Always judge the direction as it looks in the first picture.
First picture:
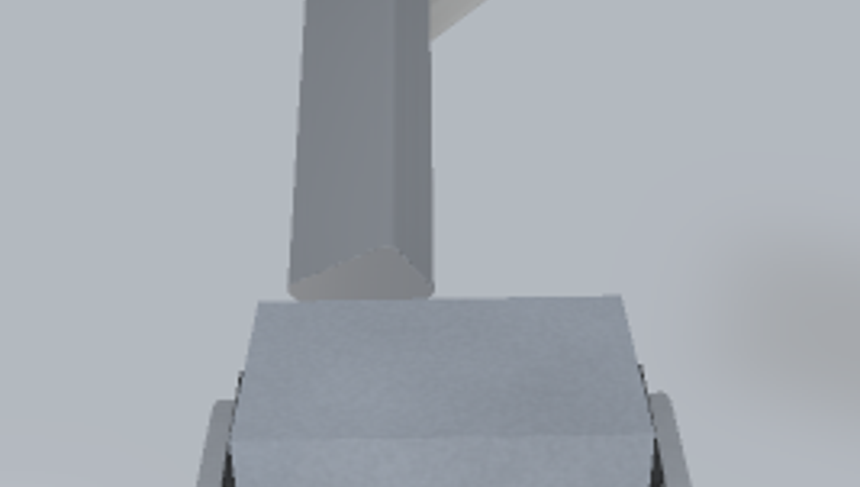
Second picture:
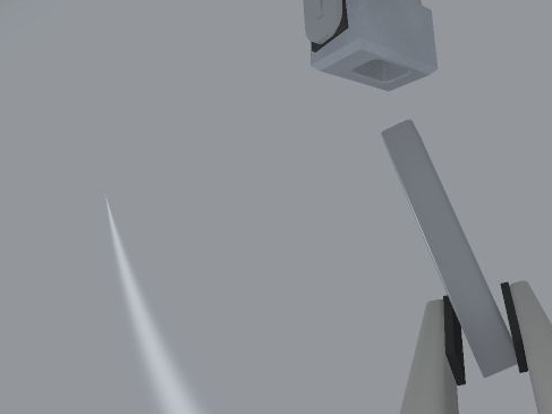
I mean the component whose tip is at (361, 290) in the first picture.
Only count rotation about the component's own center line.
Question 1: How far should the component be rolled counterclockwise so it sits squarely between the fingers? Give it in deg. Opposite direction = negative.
1
